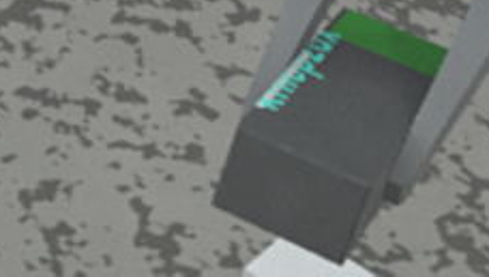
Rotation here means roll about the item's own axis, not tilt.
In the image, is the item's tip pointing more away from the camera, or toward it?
toward
